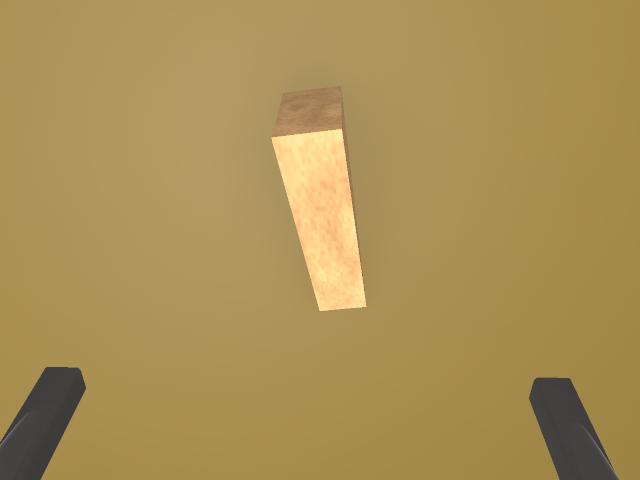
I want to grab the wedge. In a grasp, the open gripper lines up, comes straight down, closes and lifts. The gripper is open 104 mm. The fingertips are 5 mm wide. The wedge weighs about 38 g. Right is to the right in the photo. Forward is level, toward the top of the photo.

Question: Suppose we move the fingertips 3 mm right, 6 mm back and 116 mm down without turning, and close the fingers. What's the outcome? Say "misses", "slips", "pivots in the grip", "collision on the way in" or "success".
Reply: success
